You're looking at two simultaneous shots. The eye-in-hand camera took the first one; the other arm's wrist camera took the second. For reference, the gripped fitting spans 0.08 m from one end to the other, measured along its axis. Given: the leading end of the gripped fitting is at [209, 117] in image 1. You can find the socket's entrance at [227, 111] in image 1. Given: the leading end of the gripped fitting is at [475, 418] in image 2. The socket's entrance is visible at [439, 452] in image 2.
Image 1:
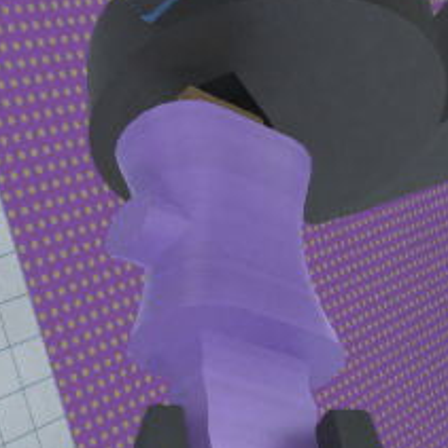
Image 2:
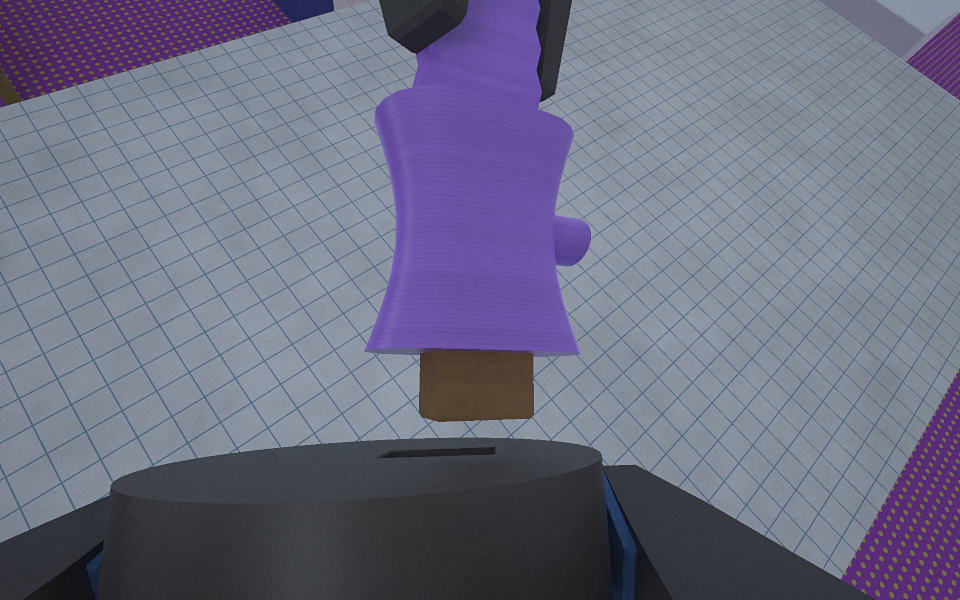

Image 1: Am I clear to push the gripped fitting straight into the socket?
Not yet. Swing the gripped fitting's back end 3.0° to the far side, pivoting on its tip. Roll it 25.0° clockwise, as seen from its back end. Shift the gripped fitting 3 mm right and 4 mm to the far side. Then guide it straight in.
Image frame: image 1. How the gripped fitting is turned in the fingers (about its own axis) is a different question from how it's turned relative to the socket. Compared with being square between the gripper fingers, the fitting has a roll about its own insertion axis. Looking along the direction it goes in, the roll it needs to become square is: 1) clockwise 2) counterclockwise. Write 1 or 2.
2
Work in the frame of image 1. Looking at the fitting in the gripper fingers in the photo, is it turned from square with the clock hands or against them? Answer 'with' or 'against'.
with
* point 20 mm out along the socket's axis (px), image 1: [236, 211]
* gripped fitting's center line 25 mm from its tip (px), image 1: [224, 243]
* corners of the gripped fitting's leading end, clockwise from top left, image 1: [189, 85], [259, 117], [227, 147], [158, 117]
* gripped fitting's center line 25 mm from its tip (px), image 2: [476, 251]
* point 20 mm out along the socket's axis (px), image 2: [437, 313]
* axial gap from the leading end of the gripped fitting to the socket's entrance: 5 mm
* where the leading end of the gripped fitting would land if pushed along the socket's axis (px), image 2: [476, 450]
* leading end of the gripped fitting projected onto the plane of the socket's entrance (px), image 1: [207, 95]
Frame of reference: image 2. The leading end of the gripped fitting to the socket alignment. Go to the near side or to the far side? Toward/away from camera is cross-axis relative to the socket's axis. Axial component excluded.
near side
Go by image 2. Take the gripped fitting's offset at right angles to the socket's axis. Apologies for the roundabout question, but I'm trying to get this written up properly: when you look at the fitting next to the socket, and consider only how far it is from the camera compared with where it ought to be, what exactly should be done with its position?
Move it closer to the camera
